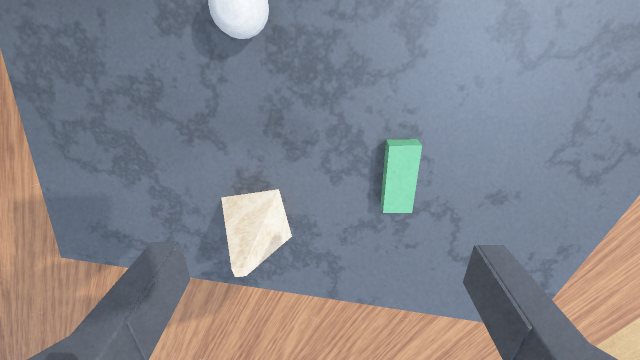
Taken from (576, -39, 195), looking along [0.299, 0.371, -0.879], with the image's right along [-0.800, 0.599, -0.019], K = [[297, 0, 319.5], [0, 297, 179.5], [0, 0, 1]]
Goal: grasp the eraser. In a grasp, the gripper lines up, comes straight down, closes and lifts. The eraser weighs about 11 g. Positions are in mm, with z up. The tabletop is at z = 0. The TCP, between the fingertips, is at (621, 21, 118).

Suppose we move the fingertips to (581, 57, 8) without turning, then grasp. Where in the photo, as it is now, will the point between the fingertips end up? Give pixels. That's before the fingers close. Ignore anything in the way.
(404, 152)

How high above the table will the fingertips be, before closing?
8 mm

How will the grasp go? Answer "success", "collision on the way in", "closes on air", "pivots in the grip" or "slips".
success

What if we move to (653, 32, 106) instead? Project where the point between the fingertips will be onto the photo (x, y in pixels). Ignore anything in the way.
(281, 292)

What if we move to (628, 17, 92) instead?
(306, 222)

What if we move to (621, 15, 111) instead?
(316, 239)

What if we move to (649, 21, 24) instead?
(290, 178)

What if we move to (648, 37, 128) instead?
(292, 340)

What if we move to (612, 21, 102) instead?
(342, 223)

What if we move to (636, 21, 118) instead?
(292, 280)
